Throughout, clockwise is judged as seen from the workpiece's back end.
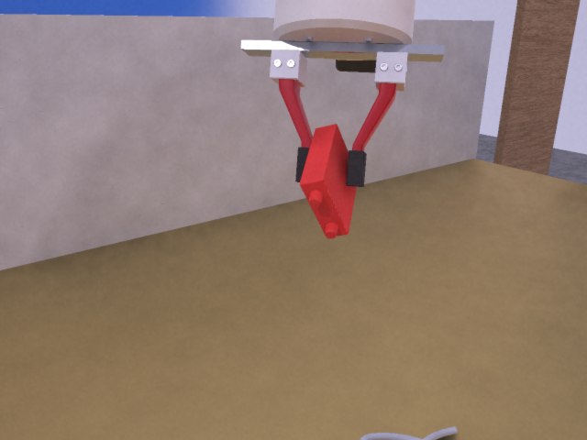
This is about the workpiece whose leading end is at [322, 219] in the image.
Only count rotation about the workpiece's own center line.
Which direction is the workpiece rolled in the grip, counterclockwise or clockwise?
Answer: clockwise
